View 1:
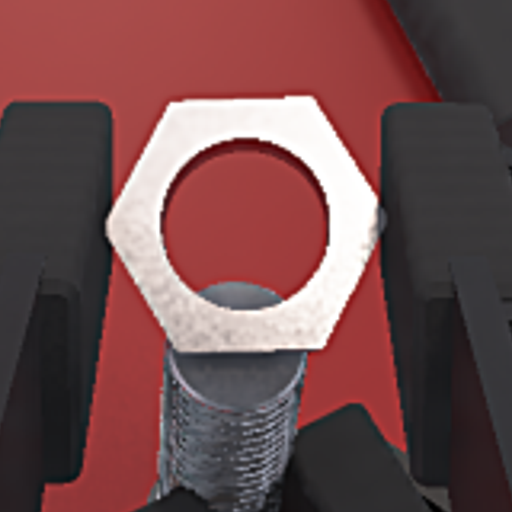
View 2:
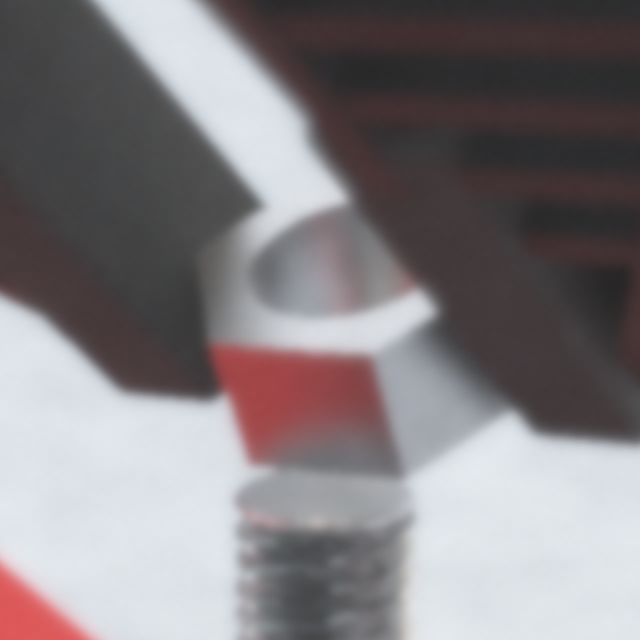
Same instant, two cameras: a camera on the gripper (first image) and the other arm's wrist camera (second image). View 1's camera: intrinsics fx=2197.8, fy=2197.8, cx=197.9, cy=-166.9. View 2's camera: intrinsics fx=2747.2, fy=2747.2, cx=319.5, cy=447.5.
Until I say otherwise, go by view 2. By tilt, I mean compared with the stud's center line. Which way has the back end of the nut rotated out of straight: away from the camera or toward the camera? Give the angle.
Toward the camera, 19.7°

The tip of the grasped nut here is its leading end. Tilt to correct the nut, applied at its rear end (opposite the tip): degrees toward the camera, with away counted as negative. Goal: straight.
-19.7°

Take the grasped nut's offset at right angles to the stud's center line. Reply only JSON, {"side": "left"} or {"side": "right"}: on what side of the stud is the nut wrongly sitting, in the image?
{"side": "right"}

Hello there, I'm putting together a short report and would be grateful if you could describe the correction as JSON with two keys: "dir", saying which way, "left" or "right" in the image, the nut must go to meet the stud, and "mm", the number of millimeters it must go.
{"dir": "left", "mm": 2.5}

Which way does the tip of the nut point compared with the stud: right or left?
Right

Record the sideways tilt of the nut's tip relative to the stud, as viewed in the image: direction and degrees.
Right, 13.0°

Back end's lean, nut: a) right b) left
b

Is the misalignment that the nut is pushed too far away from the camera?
Yes

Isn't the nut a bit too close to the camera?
No
